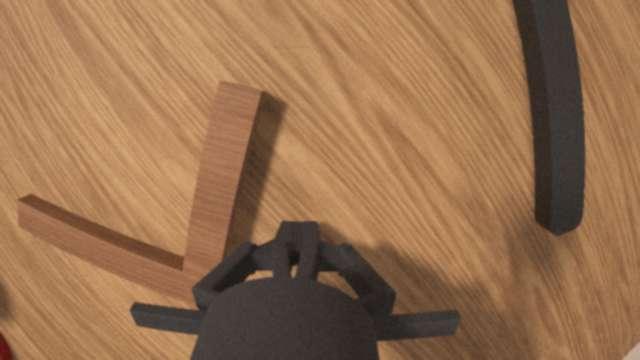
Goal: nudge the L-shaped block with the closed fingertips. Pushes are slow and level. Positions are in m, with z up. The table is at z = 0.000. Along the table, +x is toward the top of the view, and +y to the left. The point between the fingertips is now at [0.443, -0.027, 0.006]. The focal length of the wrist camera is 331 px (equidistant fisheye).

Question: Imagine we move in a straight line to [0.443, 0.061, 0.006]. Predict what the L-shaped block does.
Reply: It slides along with almost no turn.

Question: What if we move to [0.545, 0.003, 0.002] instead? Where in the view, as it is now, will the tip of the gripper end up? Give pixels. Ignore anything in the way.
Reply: [238, 35]

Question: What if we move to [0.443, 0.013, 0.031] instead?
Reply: [211, 246]
